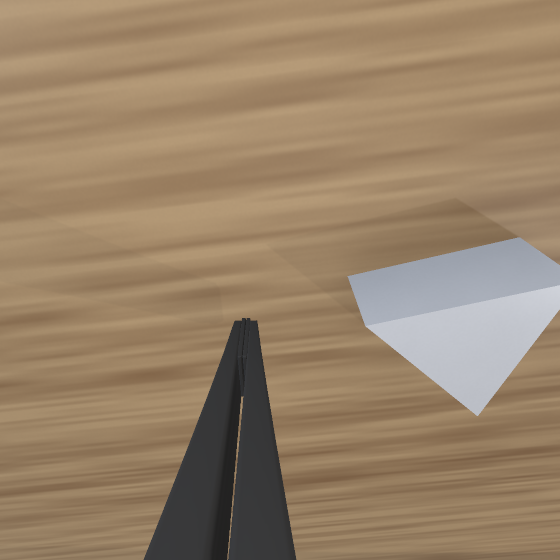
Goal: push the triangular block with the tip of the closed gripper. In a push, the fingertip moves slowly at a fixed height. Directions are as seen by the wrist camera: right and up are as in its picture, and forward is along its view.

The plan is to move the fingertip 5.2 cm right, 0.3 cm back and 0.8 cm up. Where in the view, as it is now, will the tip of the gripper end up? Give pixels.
[411, 314]

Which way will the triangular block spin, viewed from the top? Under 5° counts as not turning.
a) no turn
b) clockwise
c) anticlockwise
b
